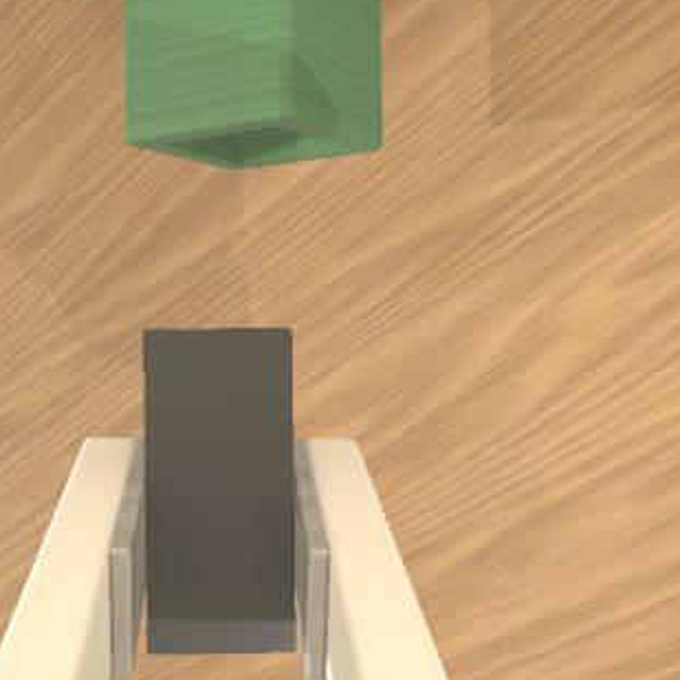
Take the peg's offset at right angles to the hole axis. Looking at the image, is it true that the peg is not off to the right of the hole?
Yes
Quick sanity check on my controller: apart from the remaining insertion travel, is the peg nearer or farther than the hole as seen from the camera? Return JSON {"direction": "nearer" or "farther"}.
{"direction": "nearer"}
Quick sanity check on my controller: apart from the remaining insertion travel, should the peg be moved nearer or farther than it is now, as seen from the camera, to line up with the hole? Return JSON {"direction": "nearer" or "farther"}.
{"direction": "farther"}
